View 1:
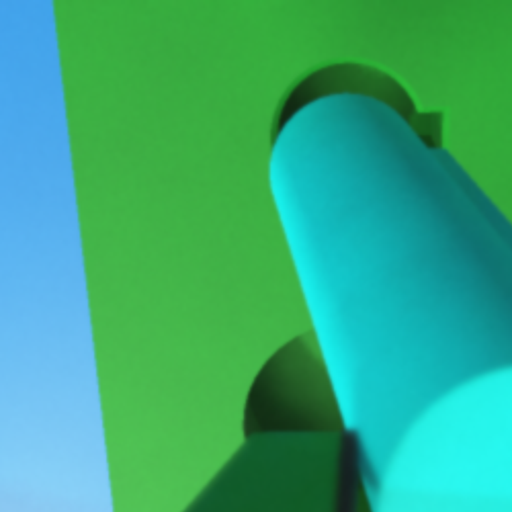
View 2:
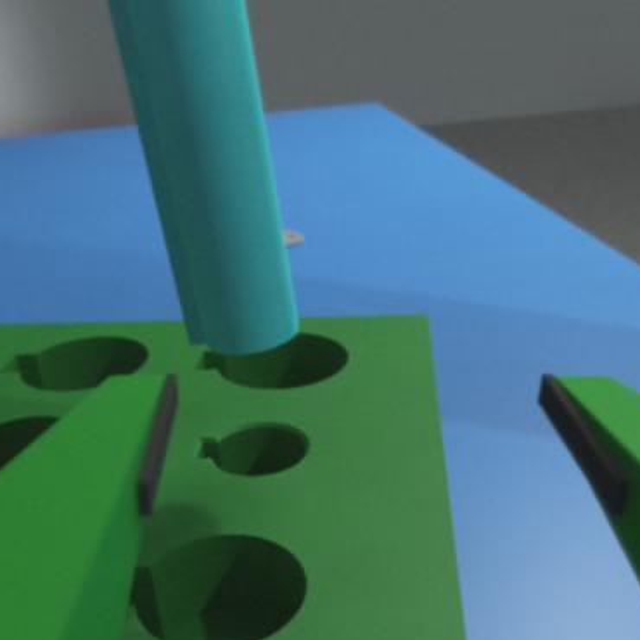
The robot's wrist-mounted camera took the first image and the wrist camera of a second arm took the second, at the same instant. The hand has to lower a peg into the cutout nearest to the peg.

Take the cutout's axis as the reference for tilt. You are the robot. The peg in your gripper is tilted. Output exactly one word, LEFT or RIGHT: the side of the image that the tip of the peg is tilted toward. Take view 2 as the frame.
RIGHT

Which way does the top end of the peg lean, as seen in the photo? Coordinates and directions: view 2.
Left

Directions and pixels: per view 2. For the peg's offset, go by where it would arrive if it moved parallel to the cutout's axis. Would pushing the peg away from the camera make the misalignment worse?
No

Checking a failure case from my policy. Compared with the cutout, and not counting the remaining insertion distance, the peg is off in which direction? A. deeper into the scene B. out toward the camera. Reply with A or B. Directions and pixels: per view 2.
B

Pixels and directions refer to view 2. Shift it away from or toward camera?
Away

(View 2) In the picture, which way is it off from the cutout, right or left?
right

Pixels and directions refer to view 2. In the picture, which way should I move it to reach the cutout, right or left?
left
